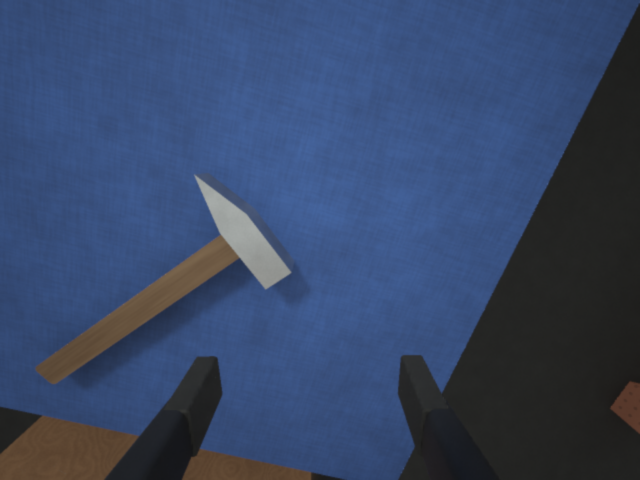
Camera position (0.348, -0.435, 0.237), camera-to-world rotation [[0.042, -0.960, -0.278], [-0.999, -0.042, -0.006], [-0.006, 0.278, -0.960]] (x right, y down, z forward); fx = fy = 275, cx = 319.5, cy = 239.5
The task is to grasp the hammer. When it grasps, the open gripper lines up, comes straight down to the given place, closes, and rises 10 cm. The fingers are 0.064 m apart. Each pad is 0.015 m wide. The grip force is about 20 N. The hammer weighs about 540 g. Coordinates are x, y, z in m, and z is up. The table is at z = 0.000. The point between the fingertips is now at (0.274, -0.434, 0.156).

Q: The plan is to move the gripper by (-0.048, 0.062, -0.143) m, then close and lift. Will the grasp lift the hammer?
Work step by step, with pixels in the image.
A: Open fingertips: (210, 297) and (281, 296)
Their height above the table: 0.013 m
Way in: clear.
Between the pads: nothing. They close 0.007 m to the side of it.
Answer: No
